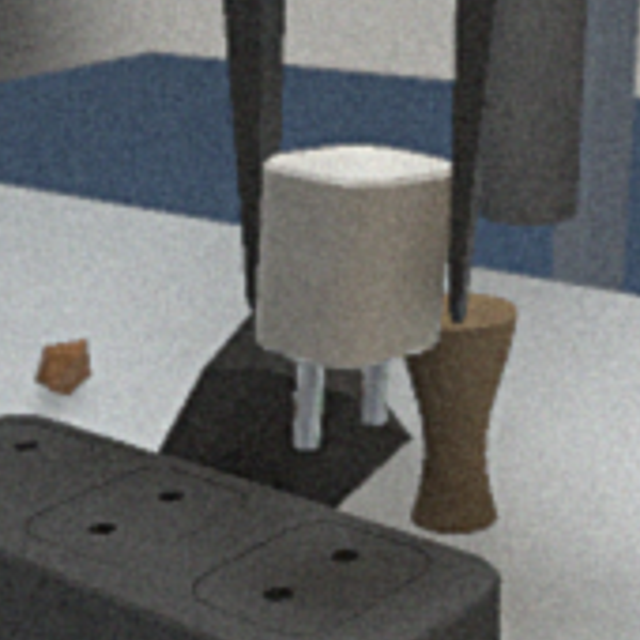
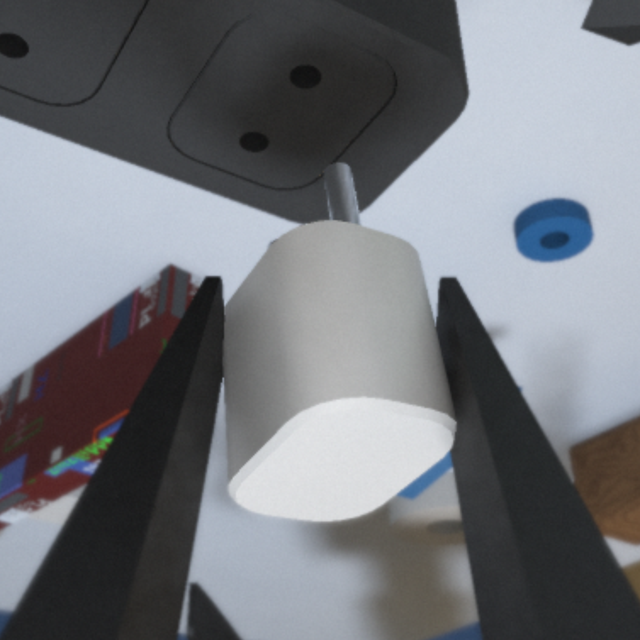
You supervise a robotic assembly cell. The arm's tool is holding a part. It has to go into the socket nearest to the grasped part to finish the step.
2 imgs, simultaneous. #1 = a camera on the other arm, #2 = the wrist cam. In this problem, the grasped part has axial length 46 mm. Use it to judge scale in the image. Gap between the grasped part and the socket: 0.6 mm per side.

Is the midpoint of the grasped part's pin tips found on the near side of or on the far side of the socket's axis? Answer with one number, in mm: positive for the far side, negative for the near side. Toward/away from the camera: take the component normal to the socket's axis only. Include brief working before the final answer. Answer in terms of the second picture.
The second picture: tip at [307, 209], socket at [278, 110]
The first picture: tip at [339, 434], socket at [312, 574]
Let g be the gap along the axis, d the offset away from the second picture's camera, and s the offset to the right in the second picture
s ≈ 5.1 mm
In the second picture it looks 15.5 mm out along the axis: 0.71 g + 0.71 d - 0.02 s = 15.5
In the first picture it looks 24.1 mm out along the axis: 0.89 g - 0.45 d - 0.1 s = 24.1
Solving: g = 25.7 mm, d = -3.8 mm
So: -3.8
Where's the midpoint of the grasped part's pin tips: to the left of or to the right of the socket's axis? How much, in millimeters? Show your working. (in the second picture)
Tip at [307, 209], socket at [278, 110]
Gap along the axis ≈ 25.8 mm
Pushed straight in, it lands at [307, 96]
Its miss has a component of 28.6 px right
Scale that way ≈ 5.6 px/mm
Offset = 28.6 / 5.6 = 5.1 mm
So: right, 5.1 mm
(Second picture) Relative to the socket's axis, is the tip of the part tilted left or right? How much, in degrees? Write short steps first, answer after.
Tip at [307, 209]
30 mm back along its center line: [328, 366]
If it were straight, that would be at [306, 374]
The difference has a component of 20.9 px right
At about 7.12 px/mm, that's 20.9 / 7.12 = 2.9 mm
Its back end leans asin(2.9 / 30) = 6° that way, so its tip points left
So: left, 6°
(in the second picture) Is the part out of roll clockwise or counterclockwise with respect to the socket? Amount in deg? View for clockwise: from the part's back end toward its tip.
counterclockwise, 1°
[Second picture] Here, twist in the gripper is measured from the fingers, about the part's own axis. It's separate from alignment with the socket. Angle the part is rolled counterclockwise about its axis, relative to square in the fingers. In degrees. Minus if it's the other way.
-30
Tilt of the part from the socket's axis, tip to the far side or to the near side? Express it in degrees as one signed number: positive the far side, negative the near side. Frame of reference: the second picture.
4
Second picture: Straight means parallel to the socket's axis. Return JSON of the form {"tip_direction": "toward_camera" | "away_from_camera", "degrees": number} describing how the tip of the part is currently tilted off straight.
{"tip_direction": "away_from_camera", "degrees": 4}
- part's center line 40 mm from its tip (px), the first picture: [359, 200]
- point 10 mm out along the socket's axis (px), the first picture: [310, 524]
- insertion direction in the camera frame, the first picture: [0.03, 0.87, 0.50]
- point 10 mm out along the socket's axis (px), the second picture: [277, 151]
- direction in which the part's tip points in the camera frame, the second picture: [-0.10, -0.77, 0.63]
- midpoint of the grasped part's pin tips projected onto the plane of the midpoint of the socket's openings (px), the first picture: [343, 566]
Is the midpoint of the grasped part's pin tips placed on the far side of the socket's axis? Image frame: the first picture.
yes
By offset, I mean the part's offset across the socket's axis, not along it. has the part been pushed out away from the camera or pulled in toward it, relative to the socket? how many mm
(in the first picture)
pushed out away from the camera, 2.7 mm
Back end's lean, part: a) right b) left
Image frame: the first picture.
a
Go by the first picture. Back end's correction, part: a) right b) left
b
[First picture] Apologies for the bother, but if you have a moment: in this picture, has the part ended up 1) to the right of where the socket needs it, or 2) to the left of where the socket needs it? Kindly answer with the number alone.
1
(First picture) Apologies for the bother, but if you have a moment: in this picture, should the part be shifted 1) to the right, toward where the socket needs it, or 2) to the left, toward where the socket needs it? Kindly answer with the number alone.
2
